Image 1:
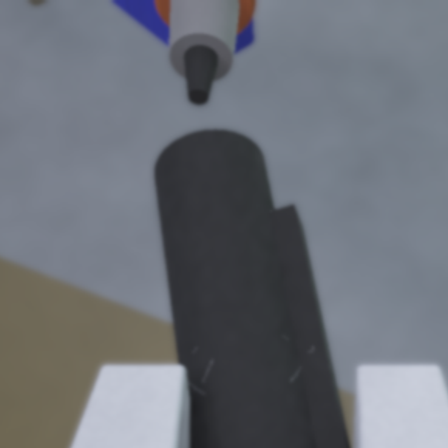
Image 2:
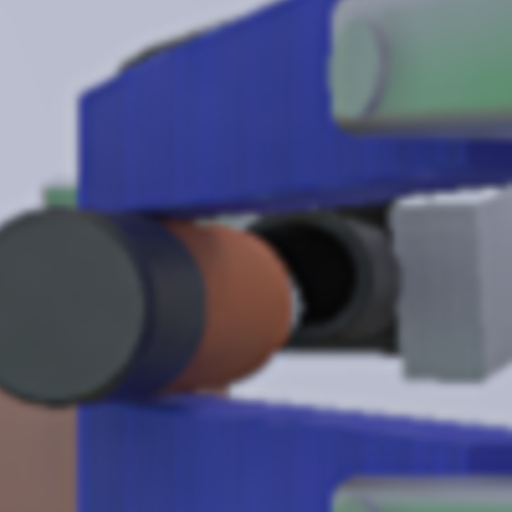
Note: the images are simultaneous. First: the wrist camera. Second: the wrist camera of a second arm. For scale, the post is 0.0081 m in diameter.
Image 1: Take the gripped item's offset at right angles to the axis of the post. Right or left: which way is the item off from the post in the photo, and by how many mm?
Right, 1.7 mm
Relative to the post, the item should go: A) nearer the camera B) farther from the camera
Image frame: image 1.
B
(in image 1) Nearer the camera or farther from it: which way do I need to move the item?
Farther from it.
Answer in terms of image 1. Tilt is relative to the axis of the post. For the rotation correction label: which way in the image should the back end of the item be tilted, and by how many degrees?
Left, 9°
